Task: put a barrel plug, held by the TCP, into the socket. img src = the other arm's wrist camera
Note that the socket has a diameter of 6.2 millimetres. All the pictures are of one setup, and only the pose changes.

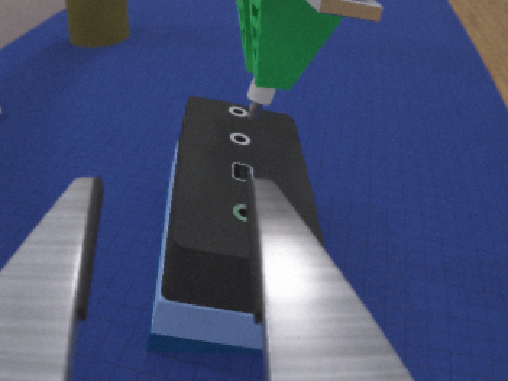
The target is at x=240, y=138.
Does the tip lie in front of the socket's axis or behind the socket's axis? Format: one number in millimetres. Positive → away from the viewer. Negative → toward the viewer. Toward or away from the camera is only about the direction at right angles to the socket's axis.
-2.9
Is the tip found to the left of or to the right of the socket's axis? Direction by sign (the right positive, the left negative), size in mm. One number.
2.6
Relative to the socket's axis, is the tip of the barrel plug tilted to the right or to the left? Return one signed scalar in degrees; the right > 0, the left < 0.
-4
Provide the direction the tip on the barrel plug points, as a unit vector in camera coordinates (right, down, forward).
[-0.24, 0.74, 0.63]
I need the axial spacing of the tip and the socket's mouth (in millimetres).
14.3

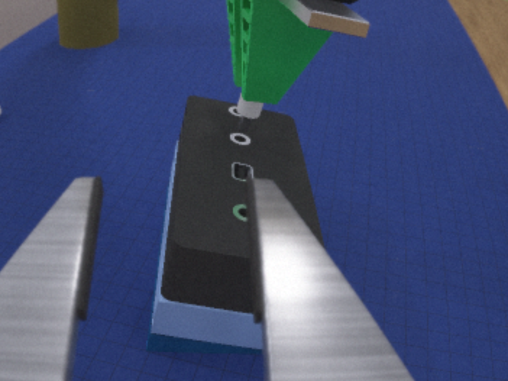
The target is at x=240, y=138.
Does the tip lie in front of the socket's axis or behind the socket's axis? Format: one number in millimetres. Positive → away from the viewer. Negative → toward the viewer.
0.1
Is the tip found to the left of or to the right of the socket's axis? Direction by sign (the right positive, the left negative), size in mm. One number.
-0.2
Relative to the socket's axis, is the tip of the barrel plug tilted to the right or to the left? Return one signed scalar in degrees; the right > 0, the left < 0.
-1
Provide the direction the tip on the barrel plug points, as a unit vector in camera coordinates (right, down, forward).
[-0.18, 0.72, 0.67]
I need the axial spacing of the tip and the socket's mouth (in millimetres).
4.8

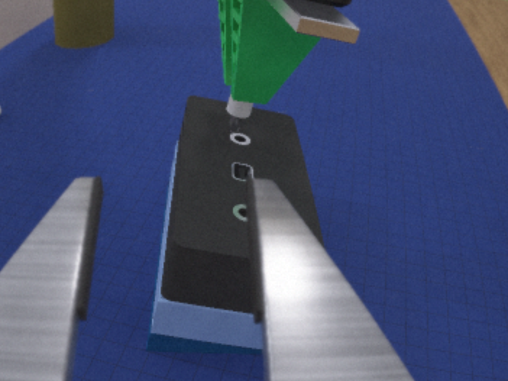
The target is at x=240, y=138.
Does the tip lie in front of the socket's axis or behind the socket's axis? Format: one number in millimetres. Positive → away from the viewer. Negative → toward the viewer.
-1.9
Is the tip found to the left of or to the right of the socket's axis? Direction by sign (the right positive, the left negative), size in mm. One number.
-4.7
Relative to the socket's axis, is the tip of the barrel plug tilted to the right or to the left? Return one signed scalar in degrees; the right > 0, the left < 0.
-1
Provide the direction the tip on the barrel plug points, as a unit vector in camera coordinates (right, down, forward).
[-0.17, 0.72, 0.67]
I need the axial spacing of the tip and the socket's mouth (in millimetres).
4.6

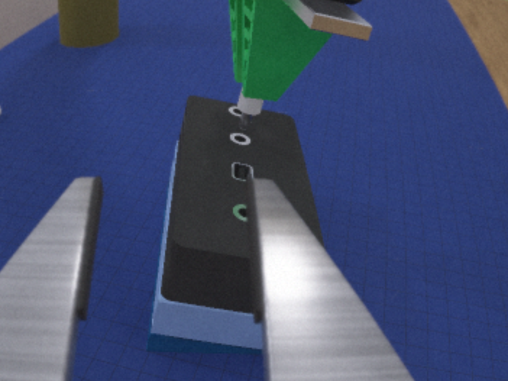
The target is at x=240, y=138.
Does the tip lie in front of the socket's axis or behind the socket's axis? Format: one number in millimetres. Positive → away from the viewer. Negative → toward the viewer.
0.0
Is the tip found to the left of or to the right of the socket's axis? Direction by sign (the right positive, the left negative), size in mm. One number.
0.0
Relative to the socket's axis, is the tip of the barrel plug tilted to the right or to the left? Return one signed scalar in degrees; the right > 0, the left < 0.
0
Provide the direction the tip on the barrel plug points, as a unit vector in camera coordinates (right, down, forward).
[-0.17, 0.75, 0.64]
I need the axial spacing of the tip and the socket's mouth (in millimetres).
6.3

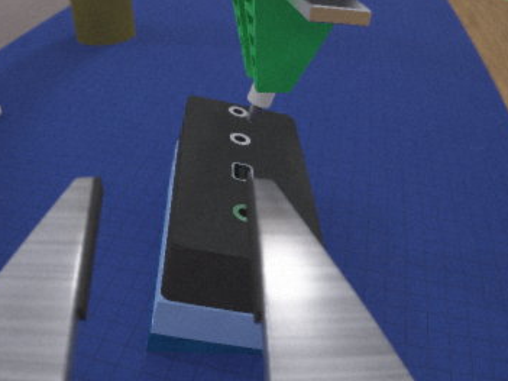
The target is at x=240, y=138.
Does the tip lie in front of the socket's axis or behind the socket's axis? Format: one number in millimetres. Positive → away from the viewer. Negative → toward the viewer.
1.2
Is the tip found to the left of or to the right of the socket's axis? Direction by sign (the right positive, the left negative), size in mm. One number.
2.3
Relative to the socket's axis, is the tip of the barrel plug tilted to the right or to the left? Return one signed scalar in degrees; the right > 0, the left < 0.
-7
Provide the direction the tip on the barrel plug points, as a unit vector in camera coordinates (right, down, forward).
[-0.29, 0.74, 0.61]
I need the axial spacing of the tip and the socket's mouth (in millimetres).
10.7

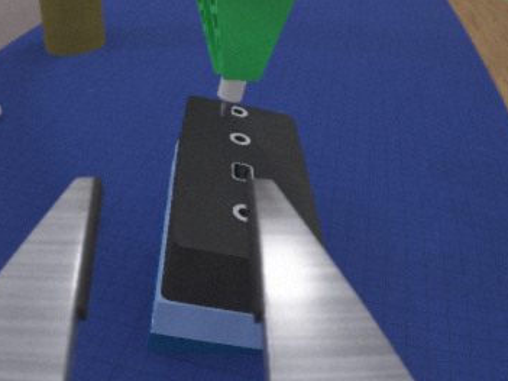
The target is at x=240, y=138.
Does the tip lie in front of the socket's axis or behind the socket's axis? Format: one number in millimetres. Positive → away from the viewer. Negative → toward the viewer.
-3.2
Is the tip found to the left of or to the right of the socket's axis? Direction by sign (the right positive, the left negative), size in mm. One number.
-10.4
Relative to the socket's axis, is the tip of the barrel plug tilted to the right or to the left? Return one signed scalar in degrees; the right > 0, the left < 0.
0
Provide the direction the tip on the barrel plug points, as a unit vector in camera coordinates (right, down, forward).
[-0.17, 0.75, 0.64]
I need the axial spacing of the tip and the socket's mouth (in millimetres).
11.6

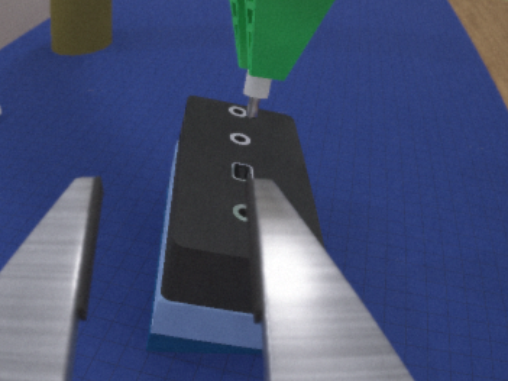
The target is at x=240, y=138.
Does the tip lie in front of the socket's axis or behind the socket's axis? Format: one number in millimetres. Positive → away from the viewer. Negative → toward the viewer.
-6.1
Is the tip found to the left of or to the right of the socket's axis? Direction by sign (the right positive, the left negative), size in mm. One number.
2.1
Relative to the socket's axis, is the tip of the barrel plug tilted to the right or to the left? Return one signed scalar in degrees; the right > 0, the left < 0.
4
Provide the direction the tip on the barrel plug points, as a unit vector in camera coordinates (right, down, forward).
[-0.14, 0.87, 0.48]
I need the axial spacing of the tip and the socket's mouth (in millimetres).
16.4

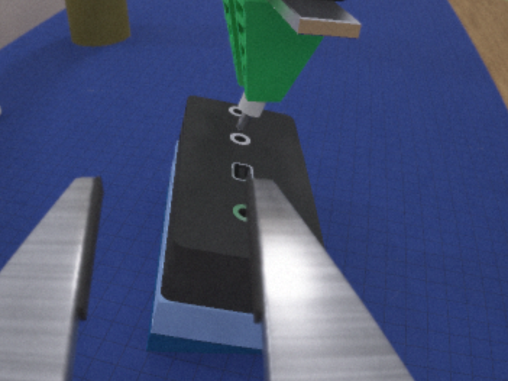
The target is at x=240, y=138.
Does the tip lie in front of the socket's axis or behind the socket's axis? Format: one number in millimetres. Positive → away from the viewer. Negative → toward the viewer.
-1.4
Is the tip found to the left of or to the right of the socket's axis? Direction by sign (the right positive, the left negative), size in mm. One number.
-1.2
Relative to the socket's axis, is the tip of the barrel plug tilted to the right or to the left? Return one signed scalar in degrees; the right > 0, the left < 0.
-8
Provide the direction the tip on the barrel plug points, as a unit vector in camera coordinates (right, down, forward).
[-0.31, 0.73, 0.61]
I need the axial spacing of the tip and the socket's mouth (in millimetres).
6.1
